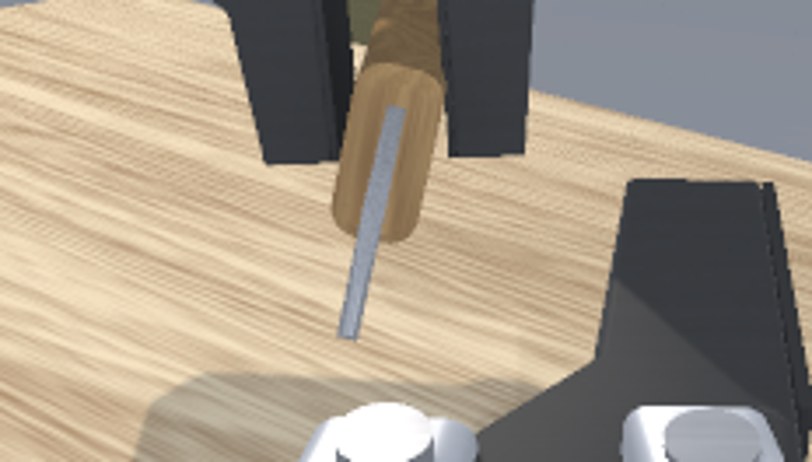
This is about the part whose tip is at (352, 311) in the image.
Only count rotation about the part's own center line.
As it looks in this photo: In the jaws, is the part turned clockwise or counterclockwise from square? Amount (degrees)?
Clockwise, 16°

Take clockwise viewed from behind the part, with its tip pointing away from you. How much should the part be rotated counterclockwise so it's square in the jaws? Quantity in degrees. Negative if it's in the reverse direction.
-16

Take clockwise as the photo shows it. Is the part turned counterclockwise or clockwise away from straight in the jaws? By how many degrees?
Clockwise, 16°

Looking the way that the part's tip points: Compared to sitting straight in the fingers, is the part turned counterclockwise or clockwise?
Counterclockwise
